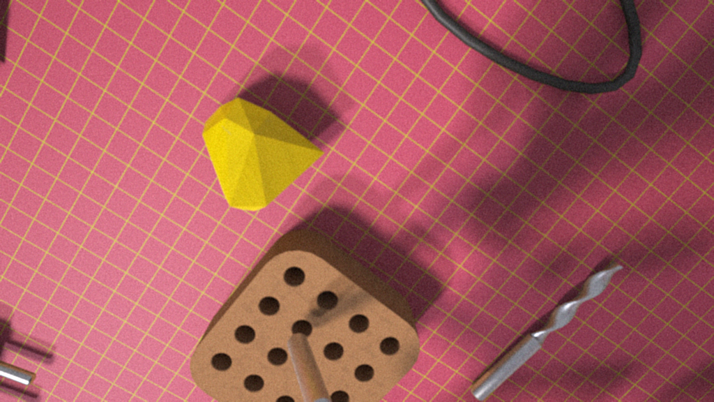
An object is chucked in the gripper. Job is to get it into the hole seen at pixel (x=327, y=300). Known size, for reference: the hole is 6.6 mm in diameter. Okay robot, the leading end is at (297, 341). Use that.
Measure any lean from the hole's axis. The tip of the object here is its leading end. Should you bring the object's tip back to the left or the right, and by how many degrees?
The right, 16.5°
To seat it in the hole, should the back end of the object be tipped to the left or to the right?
left
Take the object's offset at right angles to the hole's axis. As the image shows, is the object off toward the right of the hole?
No
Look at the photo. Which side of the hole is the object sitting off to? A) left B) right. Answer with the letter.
A
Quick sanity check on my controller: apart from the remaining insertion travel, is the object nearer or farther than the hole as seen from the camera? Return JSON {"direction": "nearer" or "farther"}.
{"direction": "farther"}
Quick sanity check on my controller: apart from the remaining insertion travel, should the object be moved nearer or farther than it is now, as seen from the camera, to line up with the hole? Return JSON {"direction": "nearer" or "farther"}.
{"direction": "nearer"}
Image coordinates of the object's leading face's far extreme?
(296, 348)
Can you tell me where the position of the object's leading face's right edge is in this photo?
(305, 341)
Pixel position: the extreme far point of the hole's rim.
(326, 309)
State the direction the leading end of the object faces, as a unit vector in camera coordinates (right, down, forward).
[-0.30, -0.26, 0.92]
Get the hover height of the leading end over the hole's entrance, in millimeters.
6.9 mm
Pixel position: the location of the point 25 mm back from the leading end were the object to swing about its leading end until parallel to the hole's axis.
(286, 396)
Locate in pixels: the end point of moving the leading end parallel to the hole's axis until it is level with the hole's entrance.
(299, 329)
